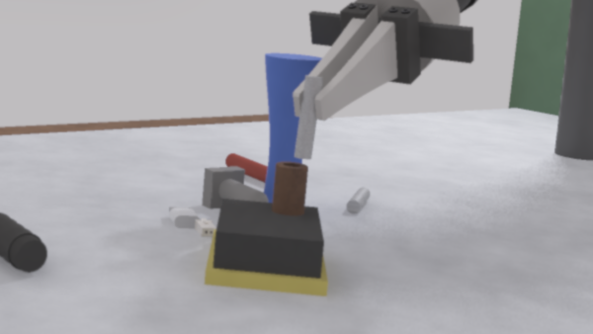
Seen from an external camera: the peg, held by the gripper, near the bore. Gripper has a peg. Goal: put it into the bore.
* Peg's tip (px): (302, 157)
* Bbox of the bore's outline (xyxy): [282, 162, 301, 166]
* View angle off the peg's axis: 81.4°
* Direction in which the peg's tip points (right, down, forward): [-0.12, 0.99, 0.11]
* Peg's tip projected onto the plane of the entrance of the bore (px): (302, 165)
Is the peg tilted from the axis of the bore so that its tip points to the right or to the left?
Left
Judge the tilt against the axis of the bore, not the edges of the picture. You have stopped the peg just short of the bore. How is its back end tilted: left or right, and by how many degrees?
Right, 2.8°
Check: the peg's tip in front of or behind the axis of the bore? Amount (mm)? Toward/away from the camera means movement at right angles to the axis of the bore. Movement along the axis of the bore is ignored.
Can't tell exactly from this view: somewhere between 4.0 mm in front and 9.0 mm behind. I'd look again from closer, or from another side.
